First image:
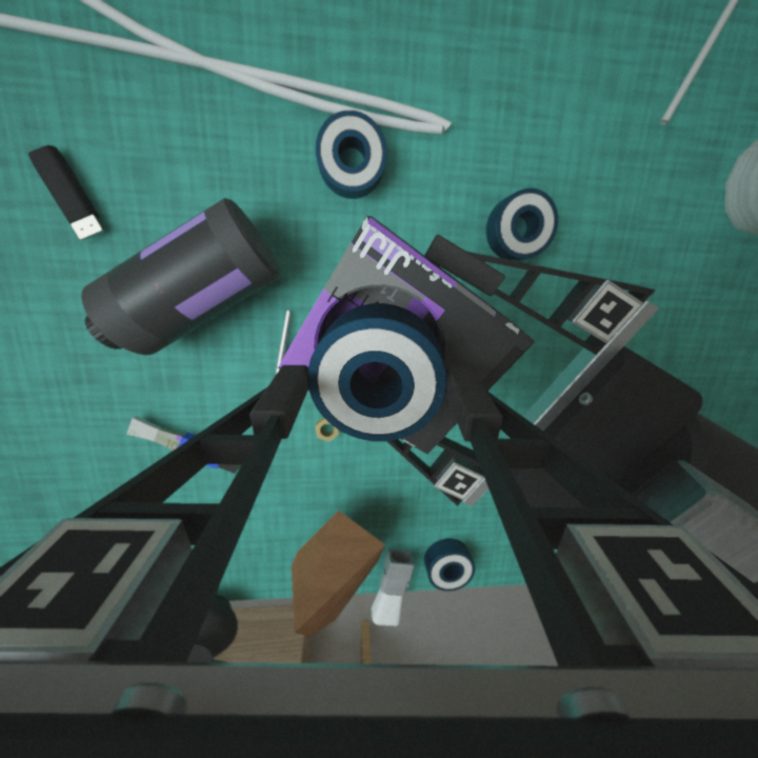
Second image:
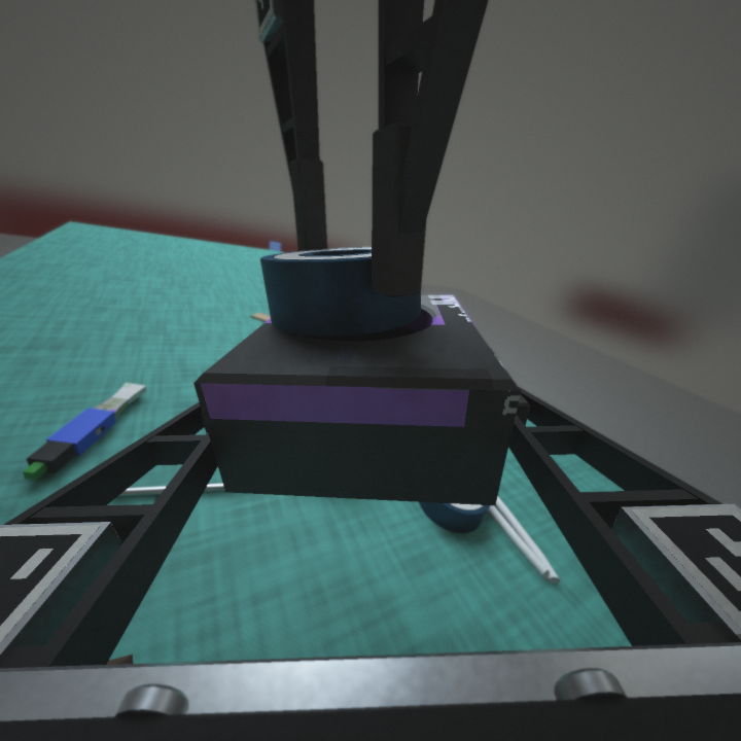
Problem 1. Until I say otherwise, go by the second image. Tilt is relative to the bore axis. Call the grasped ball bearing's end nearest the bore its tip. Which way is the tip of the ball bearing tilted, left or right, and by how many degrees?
Right, 2 degrees
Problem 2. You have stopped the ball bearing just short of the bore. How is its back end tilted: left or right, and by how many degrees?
Left, 2°
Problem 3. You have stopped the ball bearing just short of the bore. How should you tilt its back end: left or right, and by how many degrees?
Right, 2°
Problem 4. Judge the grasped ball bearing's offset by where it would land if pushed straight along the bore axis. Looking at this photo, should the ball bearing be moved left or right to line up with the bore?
It should be moved right.
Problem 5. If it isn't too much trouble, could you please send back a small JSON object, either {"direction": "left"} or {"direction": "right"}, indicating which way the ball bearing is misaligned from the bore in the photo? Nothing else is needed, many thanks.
{"direction": "left"}
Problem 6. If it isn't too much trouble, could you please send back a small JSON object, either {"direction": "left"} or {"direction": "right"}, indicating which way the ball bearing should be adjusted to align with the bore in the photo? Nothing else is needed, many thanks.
{"direction": "right"}
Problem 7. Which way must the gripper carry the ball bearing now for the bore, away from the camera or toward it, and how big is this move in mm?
Away from the camera, 2.0 mm.
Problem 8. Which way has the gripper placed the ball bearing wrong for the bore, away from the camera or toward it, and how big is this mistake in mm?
Toward the camera, 2.0 mm.
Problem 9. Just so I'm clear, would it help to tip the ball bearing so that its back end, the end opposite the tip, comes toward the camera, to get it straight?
Yes
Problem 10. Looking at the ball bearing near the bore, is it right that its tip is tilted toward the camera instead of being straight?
Yes
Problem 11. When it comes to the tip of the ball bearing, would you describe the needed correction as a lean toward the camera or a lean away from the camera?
Away
